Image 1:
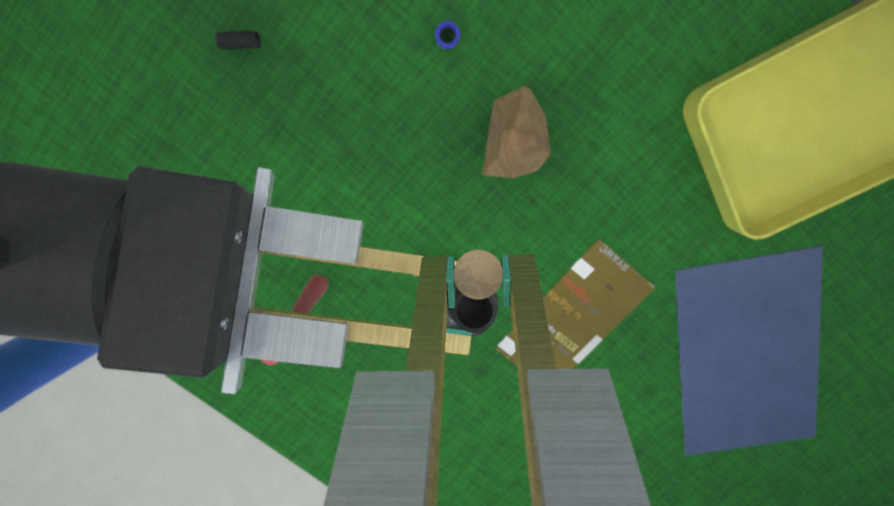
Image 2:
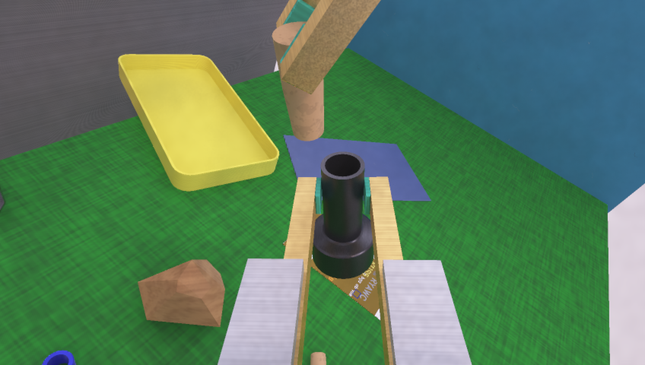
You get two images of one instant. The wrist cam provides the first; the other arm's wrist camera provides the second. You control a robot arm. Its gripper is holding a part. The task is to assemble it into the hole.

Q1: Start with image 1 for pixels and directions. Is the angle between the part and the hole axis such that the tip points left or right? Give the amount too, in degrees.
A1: 7 degrees right

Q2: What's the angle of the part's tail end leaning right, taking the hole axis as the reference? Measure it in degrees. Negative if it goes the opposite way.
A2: -7

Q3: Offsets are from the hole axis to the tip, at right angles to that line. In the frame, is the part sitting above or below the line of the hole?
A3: Above

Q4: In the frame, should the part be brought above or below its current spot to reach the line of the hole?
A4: Below

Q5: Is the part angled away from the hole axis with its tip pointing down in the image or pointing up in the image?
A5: Down

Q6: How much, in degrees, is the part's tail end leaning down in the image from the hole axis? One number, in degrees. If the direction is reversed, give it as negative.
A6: -2

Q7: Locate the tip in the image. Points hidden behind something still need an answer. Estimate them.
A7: (478, 278)

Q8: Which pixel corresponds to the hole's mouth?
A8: (474, 310)

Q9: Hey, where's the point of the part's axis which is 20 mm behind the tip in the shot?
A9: (478, 277)

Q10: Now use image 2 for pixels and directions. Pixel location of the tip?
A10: (308, 130)

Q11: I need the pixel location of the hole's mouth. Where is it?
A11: (342, 164)

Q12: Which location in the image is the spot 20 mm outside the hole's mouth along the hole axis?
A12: (342, 127)

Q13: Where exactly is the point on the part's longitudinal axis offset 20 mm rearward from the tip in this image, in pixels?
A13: (303, 88)

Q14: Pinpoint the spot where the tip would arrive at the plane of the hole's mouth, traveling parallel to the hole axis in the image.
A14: (311, 168)

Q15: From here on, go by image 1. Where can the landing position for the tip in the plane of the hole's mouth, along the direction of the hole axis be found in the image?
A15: (473, 278)
